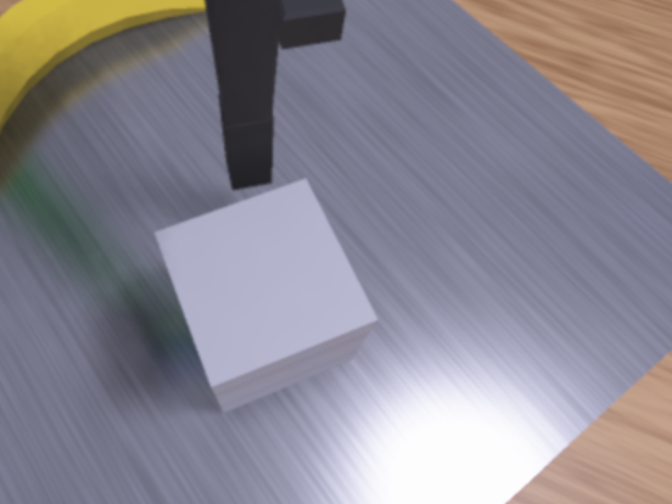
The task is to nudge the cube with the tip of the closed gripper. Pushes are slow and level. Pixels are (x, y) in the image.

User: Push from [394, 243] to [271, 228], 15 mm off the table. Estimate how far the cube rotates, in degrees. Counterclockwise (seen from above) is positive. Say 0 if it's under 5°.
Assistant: 25
